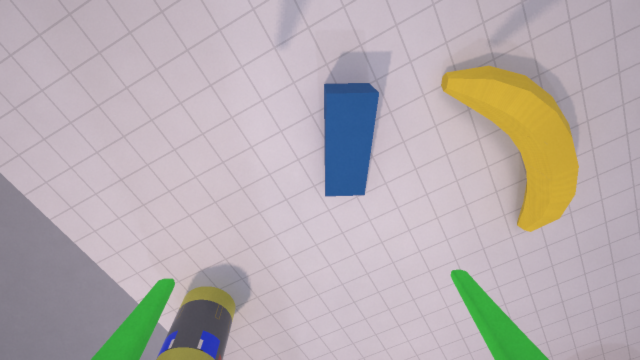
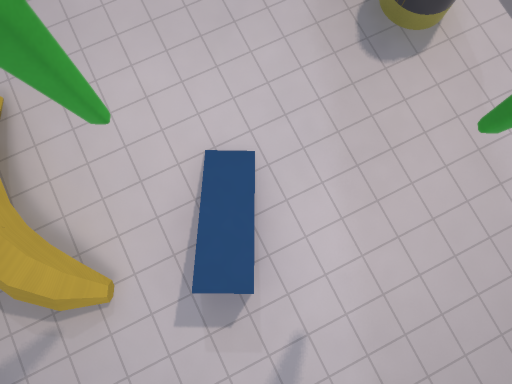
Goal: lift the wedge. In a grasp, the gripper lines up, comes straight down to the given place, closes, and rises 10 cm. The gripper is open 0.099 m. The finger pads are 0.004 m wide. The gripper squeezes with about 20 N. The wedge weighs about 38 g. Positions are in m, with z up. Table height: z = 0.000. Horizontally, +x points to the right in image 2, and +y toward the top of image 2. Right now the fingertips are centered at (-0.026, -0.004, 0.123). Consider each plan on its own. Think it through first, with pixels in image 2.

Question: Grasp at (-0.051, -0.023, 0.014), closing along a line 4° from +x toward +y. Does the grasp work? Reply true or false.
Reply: Open fingertips: (129, 243) and (317, 229)
Their height above the table: 0.014 m
Way in: clear.
The fingers overlap it by 0.010 m from their tips.
Width at the pads: 0.028 m
Once gripped, the pads press on it about 5° from head-on.
Weight: about 38 g
Center of mass: (227, 236), 0.001 m horizontally from the middle of where it's gripped
The pads can hold that.
Answer: true

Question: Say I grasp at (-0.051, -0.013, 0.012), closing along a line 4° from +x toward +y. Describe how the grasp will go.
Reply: Open fingertips: (133, 224) and (318, 212)
Their height above the table: 0.012 m
Way in: clear.
The fingers overlap it by 0.008 m from their tips.
Width at the pads: 0.028 m
Once gripped, the pads press on it about 5° from head-on.
Weight: about 38 g
Center of mass: (227, 236), 0.010 m horizontally from the middle of where it's gripped
The pads can hold that.
Answer: It's held firmly, and lifts cleanly.

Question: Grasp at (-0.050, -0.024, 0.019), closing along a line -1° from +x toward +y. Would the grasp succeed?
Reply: Open fingertips: (128, 234) and (322, 238)
Their height above the table: 0.019 m
Way in: clear.
The fingers overlap it by 0.005 m from their tips.
Width at the pads: 0.028 m
Once gripped, the pads press on it head-on.
Weight: about 38 g
Center of mass: (227, 236), 0.001 m horizontally from the middle of where it's gripped
The pads can hold that.
Answer: Yes

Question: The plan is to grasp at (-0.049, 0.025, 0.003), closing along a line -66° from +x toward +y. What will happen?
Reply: Open fingertips: (199, 83) and (266, 235)
Their height above the table: 0.003 m
Way in: clear.
The fingers overlap it by 0.014 m from their tips.
They meet a corner or a slope.
That's too steep for friction to hold.
Answer: It slips out as the fingers close.

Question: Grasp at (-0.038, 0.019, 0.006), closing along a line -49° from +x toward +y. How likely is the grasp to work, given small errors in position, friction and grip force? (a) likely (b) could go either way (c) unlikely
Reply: Open fingertips: (195, 102) and (309, 230)
Their height above the table: 0.006 m
Way in: clear.
The fingers overlap it by 0.003 m from their tips.
They meet a corner or a slope.
That's too steep for friction to hold.
Answer: c

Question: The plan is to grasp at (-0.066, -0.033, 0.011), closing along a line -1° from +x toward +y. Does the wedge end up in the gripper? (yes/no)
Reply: Open fingertips: (100, 254) and (289, 258)
Their height above the table: 0.011 m
Way in: clear.
The fingers overlap it by 0.016 m from their tips.
Width at the pads: 0.029 m
Once gripped, the pads press on it about 10° from head-on.
Weight: about 38 g
Center of mass: (227, 236), 0.011 m horizontally from the middle of where it's gripped
The pads can hold that.
Answer: yes

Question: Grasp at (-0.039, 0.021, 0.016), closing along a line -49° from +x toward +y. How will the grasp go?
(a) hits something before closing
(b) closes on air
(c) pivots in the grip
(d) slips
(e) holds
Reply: Open fingertips: (191, 92) and (310, 224)
Their height above the table: 0.016 m
Way in: clear.
Between the pads: nothing. They close 0.007 m short of it.
Answer: b
